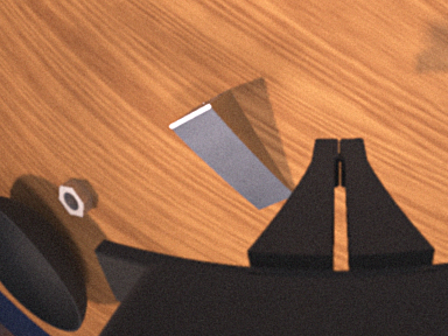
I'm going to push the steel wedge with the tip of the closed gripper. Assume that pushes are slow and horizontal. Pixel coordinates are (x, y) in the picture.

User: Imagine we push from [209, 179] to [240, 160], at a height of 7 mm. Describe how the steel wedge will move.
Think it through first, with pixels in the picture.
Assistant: In the picture, it goes mostly right.
The center of mass is at [229, 144]. Projected to the push's height, it's at [232, 140].
The push's line passes below the center of mass.
Pushing right, below the center of mass, turns it counterclockwise.
Answer: It slides, and turns counterclockwise by about 30° (seen from above).
